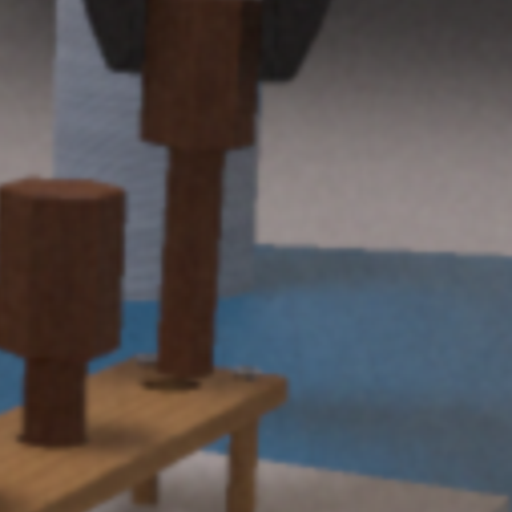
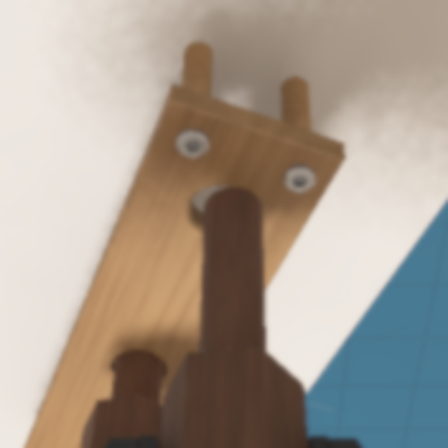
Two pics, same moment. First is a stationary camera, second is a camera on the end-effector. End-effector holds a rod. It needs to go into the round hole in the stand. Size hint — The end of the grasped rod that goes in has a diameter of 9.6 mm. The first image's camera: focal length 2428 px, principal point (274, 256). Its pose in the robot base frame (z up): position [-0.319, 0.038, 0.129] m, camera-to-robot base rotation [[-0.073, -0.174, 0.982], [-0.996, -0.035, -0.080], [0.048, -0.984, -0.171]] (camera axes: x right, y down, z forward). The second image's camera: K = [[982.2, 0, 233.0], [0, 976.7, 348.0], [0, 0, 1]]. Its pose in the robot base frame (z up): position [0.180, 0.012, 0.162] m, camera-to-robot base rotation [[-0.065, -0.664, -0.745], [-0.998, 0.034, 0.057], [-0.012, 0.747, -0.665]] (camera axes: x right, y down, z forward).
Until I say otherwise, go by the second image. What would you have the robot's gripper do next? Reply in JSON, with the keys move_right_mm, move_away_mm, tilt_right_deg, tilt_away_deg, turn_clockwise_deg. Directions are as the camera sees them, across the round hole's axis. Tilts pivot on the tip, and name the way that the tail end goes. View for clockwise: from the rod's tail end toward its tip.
{"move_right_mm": -2.3, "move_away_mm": 1.9, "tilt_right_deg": -1, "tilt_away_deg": 1, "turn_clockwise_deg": 0}
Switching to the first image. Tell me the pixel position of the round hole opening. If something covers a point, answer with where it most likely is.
(169, 384)
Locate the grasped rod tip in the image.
(184, 372)
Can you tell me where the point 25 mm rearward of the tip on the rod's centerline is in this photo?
(192, 222)
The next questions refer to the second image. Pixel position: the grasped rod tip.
(233, 210)
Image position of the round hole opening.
(218, 211)
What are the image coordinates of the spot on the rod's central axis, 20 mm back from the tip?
(233, 296)
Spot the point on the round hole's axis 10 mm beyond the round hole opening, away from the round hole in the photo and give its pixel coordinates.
(217, 252)
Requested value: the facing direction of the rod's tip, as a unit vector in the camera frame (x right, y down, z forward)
[0.00, -0.73, 0.68]
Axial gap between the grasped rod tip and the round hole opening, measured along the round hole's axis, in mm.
1.8 mm
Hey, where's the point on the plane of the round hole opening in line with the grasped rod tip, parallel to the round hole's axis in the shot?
(233, 203)
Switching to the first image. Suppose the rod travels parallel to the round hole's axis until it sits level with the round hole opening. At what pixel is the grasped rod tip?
(183, 382)
